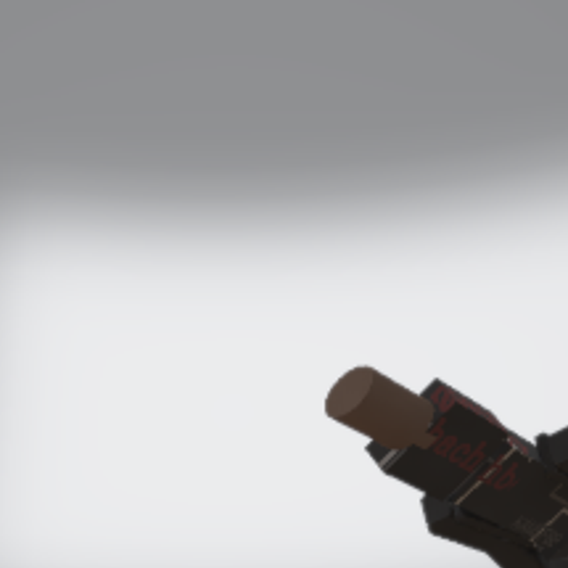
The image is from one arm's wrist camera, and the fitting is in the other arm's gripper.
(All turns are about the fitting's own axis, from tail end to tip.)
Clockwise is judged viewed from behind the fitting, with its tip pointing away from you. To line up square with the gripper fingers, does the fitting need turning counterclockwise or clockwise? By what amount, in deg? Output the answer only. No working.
counterclockwise, 21°
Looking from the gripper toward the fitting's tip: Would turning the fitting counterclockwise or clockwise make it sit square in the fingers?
counterclockwise
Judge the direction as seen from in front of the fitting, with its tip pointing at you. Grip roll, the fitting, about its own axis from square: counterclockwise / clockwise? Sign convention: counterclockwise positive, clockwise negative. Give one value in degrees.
21
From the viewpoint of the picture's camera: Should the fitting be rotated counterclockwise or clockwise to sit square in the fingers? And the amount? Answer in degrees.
clockwise, 21°
